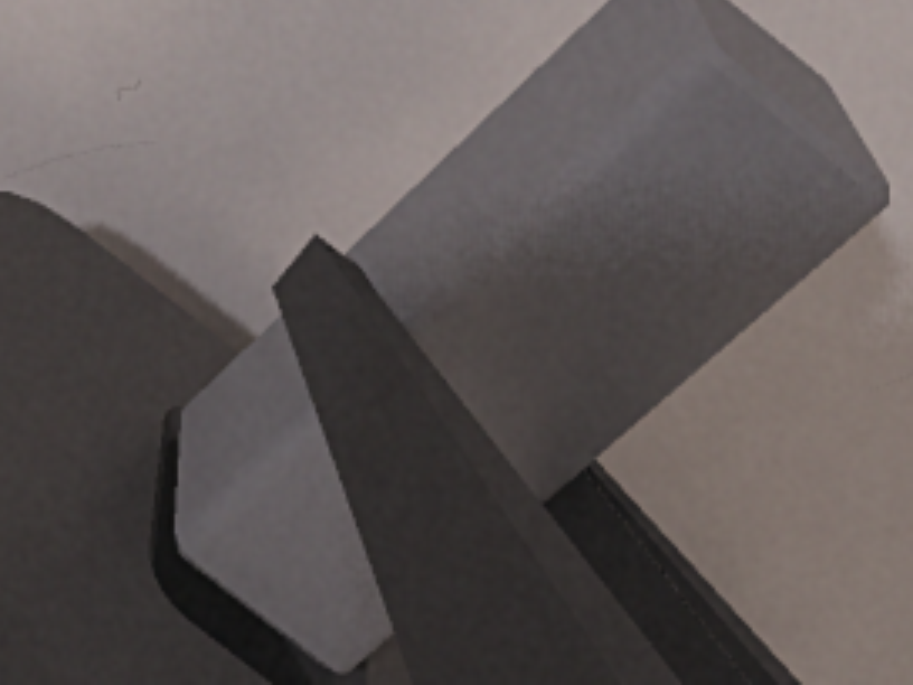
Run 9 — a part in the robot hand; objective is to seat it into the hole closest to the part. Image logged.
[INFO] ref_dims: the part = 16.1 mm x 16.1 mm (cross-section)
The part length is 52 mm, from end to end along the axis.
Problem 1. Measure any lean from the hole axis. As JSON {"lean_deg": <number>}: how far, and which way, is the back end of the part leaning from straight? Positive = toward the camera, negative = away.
{"lean_deg": -3}
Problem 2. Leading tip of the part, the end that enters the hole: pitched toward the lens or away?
Toward the lens
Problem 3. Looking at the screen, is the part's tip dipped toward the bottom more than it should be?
Yes
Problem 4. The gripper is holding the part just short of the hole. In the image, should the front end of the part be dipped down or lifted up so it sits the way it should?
up
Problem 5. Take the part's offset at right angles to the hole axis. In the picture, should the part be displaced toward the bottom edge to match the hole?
Yes
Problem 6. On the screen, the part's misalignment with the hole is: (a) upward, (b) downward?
(a) upward
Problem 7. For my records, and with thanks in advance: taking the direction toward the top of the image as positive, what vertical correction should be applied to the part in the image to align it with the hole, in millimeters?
-1.4 mm
